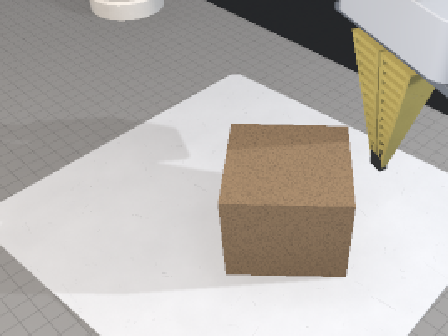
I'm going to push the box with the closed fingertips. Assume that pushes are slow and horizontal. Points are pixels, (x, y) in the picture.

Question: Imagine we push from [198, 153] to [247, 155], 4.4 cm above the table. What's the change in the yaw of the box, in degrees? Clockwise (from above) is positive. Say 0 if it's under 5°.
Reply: 13
